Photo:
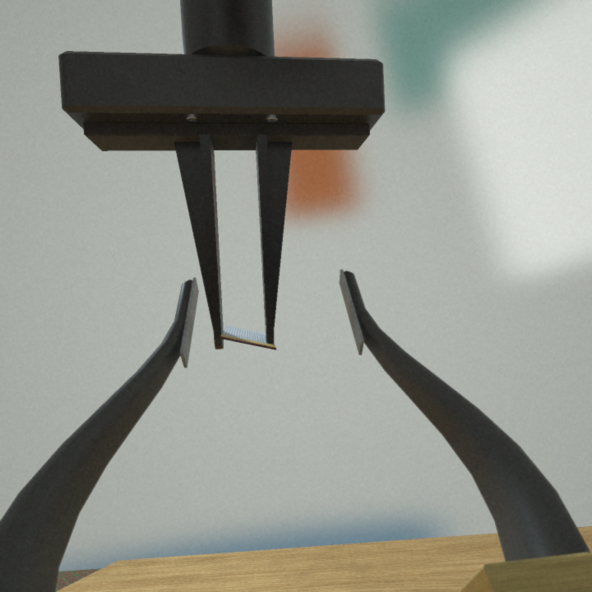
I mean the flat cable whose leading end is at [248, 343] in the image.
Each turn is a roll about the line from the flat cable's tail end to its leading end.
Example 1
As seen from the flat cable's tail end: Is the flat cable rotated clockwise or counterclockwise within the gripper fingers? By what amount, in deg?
15.5° counterclockwise
